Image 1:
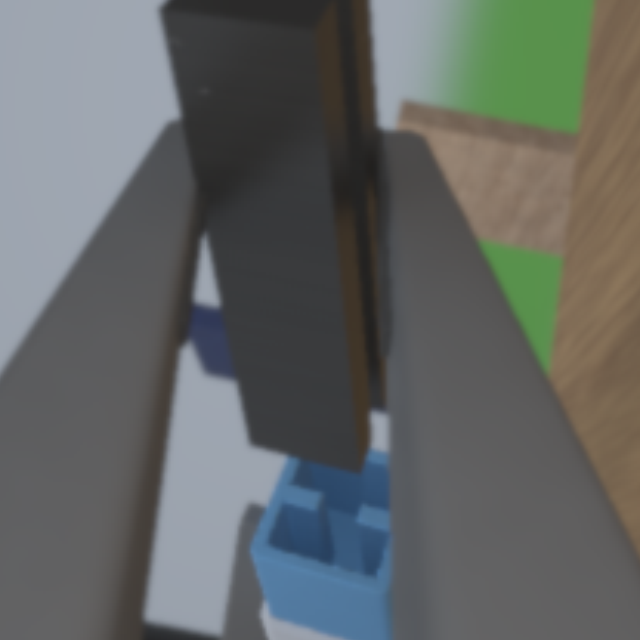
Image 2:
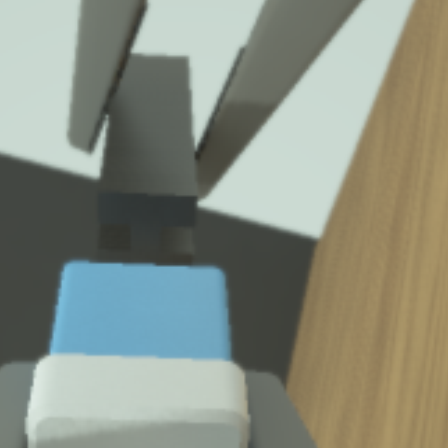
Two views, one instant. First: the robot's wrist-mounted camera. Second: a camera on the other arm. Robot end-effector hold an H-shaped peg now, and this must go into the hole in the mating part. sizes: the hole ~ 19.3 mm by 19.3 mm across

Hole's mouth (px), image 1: (339, 506)
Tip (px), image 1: (323, 411)
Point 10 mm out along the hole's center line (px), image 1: (333, 475)
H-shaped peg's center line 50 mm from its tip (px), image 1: (291, 165)
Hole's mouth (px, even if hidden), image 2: (142, 329)
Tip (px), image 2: (145, 238)
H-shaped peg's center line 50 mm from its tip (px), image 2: (149, 132)
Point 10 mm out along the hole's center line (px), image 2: (143, 292)
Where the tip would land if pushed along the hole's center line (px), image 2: (142, 331)
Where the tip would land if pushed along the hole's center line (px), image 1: (340, 503)

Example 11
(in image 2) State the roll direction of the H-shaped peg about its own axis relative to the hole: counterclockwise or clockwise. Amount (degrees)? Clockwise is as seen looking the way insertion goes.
0°

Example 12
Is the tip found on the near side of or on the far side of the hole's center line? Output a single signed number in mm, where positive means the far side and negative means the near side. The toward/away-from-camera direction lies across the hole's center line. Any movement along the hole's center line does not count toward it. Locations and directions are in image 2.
+1

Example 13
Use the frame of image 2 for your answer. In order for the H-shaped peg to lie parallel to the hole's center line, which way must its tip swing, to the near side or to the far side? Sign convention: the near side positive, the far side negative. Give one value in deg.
-3

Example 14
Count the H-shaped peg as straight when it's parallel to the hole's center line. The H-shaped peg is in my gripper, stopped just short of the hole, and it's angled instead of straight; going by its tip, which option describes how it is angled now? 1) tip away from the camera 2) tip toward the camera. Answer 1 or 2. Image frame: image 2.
2

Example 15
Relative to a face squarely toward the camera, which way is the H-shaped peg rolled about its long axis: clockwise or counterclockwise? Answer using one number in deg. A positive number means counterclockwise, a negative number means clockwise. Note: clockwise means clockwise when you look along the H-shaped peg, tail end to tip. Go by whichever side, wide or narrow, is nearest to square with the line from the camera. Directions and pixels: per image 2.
0

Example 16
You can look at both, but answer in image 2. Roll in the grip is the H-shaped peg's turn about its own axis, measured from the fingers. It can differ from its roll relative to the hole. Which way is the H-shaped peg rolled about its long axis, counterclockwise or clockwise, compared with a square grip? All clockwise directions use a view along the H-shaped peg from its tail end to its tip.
Clockwise

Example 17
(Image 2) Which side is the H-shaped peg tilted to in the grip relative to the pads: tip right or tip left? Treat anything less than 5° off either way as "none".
Right

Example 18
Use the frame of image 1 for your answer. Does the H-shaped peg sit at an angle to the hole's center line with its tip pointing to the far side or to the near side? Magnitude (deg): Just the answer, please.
Near side, 3°
